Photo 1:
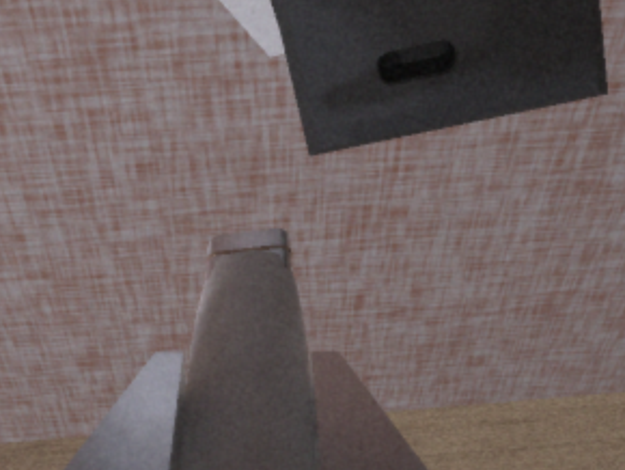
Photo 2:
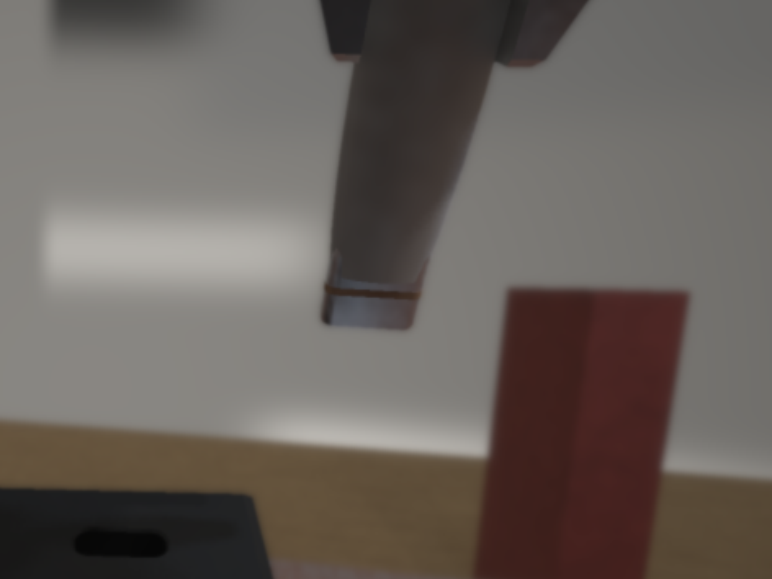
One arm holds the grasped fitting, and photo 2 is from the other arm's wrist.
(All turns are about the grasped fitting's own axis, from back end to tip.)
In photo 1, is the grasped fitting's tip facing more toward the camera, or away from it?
away

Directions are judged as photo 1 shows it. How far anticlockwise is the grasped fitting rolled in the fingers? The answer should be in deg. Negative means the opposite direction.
7.1

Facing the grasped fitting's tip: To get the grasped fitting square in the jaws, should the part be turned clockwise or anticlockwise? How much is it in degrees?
anticlockwise, 7.1 degrees

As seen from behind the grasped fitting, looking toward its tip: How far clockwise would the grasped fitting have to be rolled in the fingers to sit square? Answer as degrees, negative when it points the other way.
7.1
